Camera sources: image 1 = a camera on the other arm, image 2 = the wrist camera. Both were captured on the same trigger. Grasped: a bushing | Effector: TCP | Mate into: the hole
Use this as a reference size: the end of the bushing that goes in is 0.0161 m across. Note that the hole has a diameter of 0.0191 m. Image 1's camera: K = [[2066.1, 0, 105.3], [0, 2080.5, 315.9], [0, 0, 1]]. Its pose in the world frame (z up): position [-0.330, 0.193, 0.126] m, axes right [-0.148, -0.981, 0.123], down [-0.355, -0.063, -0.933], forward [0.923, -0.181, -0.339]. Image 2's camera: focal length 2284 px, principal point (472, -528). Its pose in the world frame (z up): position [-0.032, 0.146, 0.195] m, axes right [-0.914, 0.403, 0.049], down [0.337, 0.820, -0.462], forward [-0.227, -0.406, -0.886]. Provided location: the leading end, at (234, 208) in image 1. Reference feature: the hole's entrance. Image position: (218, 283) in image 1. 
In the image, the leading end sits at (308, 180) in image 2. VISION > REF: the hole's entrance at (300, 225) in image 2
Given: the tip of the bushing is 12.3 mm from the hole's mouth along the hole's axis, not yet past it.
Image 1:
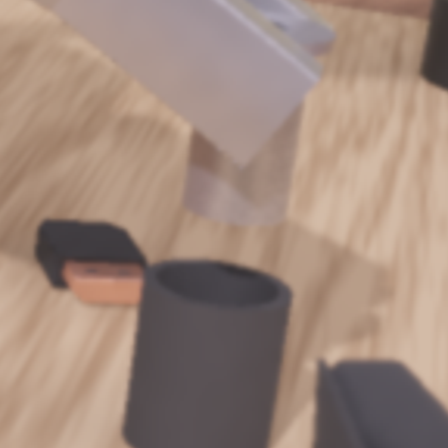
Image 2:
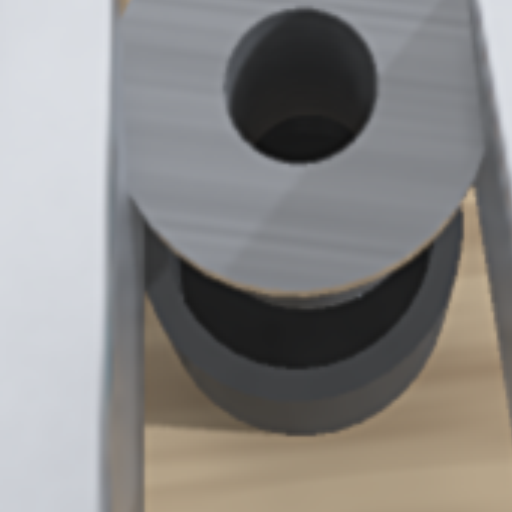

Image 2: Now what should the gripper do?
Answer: It's lined up and straight, so guide it straight in.
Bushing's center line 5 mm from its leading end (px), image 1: (238, 176)
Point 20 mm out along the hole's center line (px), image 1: (237, 157)
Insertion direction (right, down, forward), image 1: [-0.12, 0.93, 0.34]
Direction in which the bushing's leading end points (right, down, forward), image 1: [-0.12, 0.93, 0.34]
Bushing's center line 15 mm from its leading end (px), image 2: (304, 133)
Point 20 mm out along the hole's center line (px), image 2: (295, 171)
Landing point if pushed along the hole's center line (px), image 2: (310, 213)
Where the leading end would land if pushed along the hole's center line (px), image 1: (222, 286)
